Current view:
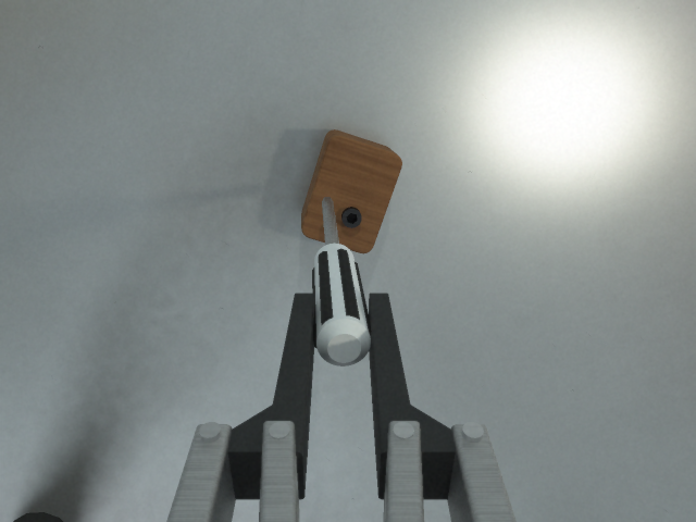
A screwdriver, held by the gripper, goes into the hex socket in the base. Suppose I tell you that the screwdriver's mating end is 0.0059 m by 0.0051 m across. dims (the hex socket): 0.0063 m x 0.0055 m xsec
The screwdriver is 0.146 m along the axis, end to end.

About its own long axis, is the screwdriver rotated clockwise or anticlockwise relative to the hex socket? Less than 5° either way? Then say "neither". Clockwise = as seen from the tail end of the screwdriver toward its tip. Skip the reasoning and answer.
anticlockwise

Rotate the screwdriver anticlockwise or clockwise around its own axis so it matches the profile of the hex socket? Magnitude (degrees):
19° clockwise

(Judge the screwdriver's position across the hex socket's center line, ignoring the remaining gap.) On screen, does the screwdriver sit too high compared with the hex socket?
Yes

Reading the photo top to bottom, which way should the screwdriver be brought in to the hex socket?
Toward the bottom

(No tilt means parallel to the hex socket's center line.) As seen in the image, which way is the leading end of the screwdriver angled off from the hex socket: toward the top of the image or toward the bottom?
top

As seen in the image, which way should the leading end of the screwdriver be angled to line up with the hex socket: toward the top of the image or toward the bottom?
bottom

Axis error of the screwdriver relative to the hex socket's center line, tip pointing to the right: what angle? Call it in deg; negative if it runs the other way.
1
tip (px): (327, 201)
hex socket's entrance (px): (351, 218)
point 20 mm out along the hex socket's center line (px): (355, 228)
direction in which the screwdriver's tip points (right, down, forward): [-0.06, -0.39, 0.92]
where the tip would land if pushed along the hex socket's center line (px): (326, 197)
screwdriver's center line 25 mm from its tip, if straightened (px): (329, 212)
